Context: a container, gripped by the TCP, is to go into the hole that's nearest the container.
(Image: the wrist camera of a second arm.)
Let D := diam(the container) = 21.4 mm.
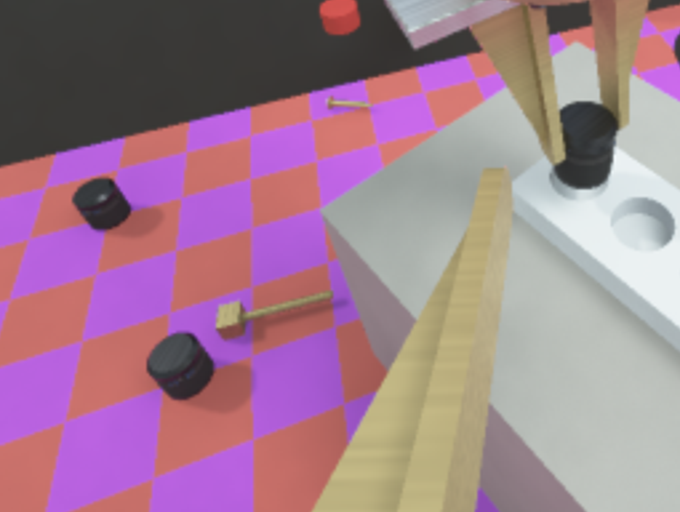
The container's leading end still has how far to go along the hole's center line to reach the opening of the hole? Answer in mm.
11.5 mm
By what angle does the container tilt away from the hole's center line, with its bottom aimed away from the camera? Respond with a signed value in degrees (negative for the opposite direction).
+3
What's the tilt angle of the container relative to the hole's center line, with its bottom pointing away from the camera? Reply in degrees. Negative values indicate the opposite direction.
+3
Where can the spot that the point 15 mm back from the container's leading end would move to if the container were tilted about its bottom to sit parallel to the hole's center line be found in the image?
(583, 139)
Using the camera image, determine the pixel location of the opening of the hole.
(579, 176)
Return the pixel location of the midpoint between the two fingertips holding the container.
(585, 140)
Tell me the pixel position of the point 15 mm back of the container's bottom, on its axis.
(584, 141)
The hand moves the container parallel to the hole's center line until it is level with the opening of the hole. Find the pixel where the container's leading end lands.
(581, 188)
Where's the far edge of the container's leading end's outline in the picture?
(582, 149)
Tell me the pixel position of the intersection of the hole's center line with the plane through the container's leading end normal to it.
(580, 156)
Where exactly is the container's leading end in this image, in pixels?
(581, 168)
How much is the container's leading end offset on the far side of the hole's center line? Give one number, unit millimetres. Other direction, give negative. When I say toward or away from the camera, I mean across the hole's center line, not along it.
-5.7
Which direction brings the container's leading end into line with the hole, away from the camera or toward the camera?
Away
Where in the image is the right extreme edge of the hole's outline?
(609, 177)
